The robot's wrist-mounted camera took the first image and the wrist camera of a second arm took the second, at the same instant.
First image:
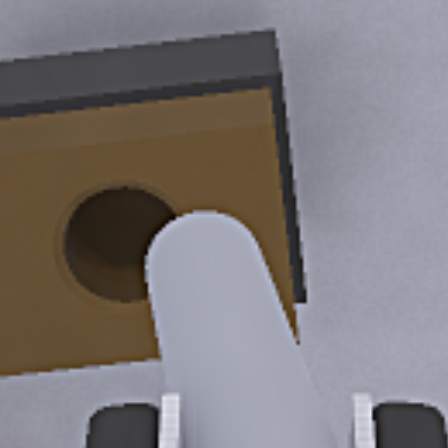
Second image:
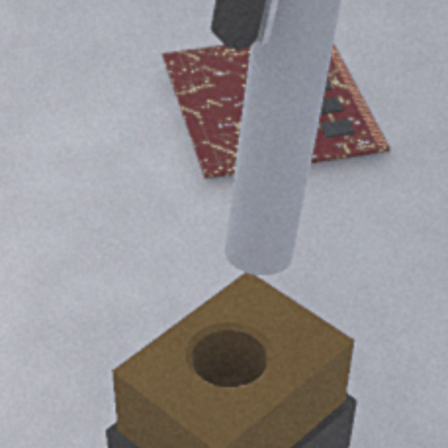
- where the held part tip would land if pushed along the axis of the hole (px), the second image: (255, 319)
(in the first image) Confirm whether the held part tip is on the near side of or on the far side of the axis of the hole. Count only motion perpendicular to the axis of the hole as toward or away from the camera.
near side
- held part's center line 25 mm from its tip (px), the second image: (273, 160)
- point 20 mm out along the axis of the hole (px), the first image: (115, 295)
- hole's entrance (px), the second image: (229, 354)
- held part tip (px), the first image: (203, 267)
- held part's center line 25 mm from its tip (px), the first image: (224, 337)
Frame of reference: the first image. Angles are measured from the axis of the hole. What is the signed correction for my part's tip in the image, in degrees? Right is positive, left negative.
6.2°
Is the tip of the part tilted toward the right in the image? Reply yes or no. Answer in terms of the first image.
no
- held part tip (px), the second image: (258, 252)
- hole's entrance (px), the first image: (124, 248)
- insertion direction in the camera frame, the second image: [0.03, 0.66, 0.75]
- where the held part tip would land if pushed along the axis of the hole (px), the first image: (205, 217)
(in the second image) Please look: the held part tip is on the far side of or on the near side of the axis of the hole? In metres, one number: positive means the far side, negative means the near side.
0.0116
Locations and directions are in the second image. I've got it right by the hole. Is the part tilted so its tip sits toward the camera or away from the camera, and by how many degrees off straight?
Tip toward the camera, 4.0°
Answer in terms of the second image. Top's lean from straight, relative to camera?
4.0° away from the camera.
